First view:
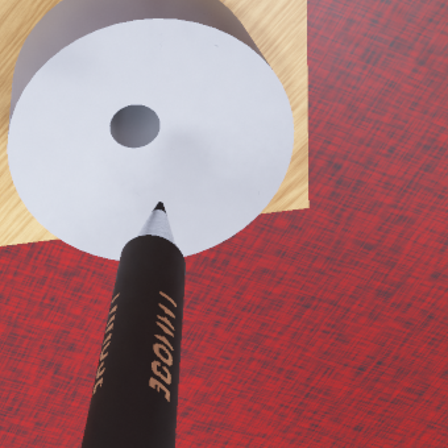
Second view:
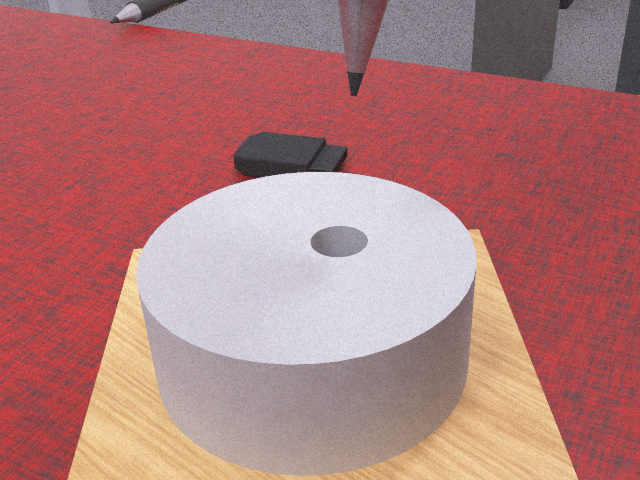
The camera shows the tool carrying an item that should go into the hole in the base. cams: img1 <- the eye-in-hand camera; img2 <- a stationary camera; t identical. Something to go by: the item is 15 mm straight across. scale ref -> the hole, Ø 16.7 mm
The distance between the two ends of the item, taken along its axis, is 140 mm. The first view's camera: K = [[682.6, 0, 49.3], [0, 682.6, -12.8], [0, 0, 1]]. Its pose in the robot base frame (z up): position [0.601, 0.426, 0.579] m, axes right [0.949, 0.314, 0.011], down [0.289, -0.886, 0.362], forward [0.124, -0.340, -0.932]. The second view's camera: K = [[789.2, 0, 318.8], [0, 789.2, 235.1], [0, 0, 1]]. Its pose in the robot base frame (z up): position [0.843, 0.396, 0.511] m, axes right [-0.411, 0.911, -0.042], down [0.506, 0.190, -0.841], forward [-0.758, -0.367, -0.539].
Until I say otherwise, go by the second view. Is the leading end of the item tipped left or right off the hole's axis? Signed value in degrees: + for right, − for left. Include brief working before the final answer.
Leading end at x=353, y=95
20 mm back along its center line: x=361, y=15
If it were straight, that would be at x=352, y=18
The difference has a component of 9.7 px right
At about 4.08 px/mm, that's 9.7 / 4.08 = 2.4 mm
Its back end leans asin(2.4 / 20) = 7° that way, so its leading end points left
Answer: -7
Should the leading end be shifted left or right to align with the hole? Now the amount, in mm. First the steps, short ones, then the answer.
Leading end at x=353, y=95, hole at x=339, y=241
Gap along the axis ≈ 45.1 mm
Pushed straight in, it lands at x=356, y=242
Its miss has a component of 17.5 px right
Scale that way ≈ 3.48 px/mm
Offset = 17.5 / 3.48 = 5.0 mm
Answer: 5.0 mm left
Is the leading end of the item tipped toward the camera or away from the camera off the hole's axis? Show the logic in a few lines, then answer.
If it were straight, the item would be seen about 67° from end-on
It's seen about 81° from end-on
Its back end leans 81 - 67 = 14° away from the camera, so its leading end points toward the camera
Answer: Toward
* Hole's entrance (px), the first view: x=135, y=126
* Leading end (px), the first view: x=160, y=204
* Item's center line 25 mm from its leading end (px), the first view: x=152, y=264
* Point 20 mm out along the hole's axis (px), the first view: x=143, y=163
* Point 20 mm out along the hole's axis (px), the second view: x=337, y=180
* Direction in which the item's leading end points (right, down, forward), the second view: [-0.08, 0.94, 0.33]
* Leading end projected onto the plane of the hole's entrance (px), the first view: x=137, y=113
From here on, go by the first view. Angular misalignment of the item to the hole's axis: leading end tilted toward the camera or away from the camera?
Away
